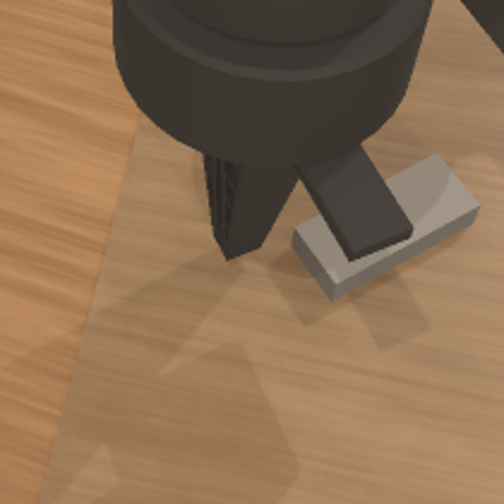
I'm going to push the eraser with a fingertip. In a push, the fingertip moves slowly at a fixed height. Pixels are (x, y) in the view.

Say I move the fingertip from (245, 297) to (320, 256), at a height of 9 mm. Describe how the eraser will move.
It slides along with almost no turn.

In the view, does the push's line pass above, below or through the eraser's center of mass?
Through it

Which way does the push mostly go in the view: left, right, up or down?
right
